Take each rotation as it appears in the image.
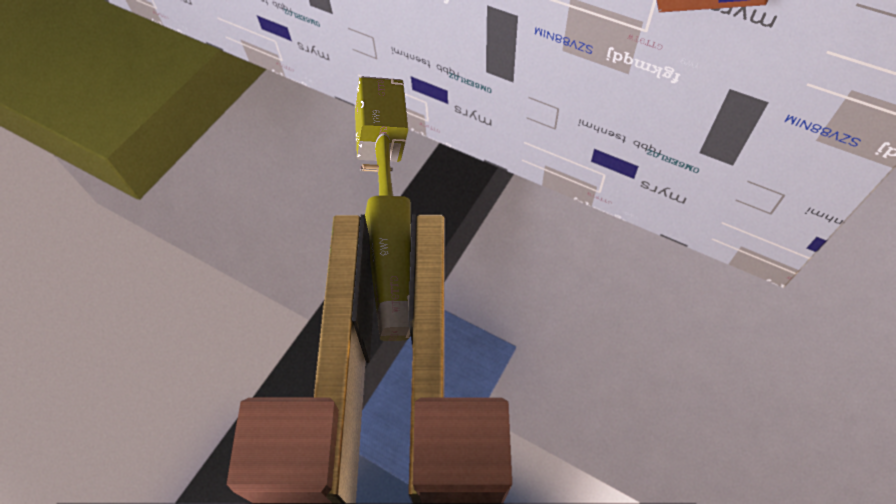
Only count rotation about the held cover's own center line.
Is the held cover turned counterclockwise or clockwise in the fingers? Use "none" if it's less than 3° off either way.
Clockwise

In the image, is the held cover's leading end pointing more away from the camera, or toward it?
Away

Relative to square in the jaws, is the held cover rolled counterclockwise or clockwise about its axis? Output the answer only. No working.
Clockwise
